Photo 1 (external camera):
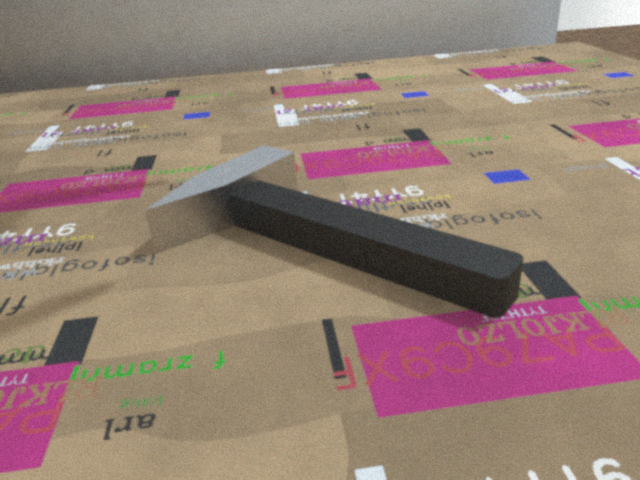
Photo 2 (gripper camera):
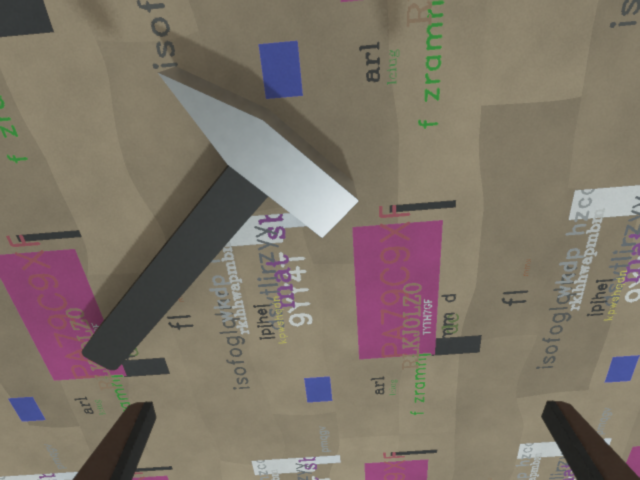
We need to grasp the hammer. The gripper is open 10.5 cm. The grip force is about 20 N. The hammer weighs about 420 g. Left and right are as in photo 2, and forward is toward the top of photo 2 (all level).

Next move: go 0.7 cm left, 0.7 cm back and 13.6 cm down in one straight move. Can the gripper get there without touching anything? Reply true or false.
false
